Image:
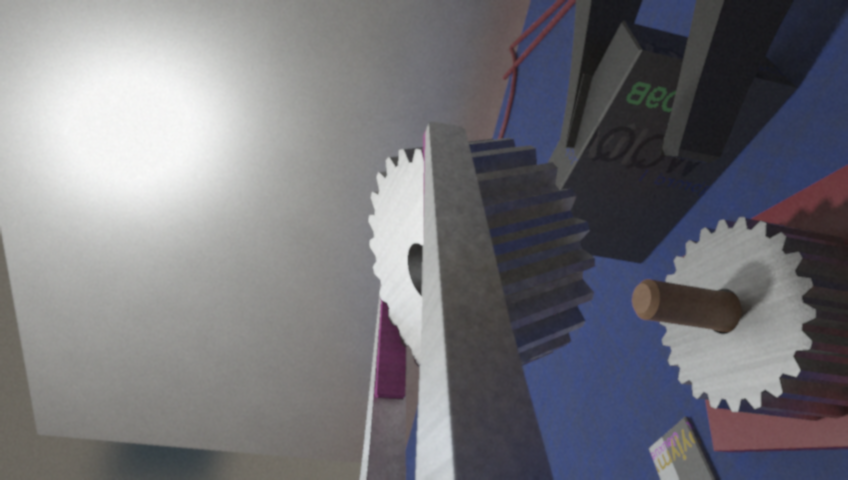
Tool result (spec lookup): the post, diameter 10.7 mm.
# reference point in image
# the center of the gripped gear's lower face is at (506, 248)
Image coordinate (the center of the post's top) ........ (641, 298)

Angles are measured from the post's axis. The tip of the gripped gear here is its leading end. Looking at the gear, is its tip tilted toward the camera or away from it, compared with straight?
away

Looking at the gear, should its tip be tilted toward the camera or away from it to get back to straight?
toward

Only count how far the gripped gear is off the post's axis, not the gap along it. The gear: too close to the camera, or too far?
Too close

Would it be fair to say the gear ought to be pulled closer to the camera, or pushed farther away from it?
pushed

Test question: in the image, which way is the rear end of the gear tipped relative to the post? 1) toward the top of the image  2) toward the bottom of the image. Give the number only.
2

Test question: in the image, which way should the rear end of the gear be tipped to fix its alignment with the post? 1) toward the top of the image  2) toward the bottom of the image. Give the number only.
1

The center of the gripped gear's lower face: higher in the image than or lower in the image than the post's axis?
Higher
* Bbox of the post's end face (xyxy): [632, 283, 650, 313]
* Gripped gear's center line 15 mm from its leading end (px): (454, 262)
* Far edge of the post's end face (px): (632, 296)
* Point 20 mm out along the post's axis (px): (570, 287)
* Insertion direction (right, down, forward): [0.97, 0.16, 0.15]
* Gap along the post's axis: 40.6 mm
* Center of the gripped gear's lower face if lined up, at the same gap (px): (493, 275)
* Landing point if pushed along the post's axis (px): (661, 274)
